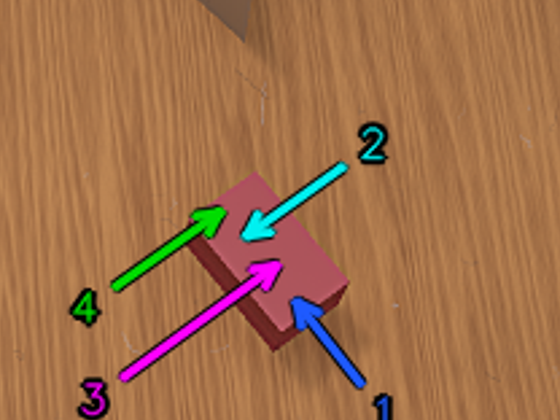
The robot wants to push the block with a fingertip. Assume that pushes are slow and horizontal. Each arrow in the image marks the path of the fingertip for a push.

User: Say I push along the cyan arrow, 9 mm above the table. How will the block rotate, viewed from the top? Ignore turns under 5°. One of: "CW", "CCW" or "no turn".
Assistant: CCW
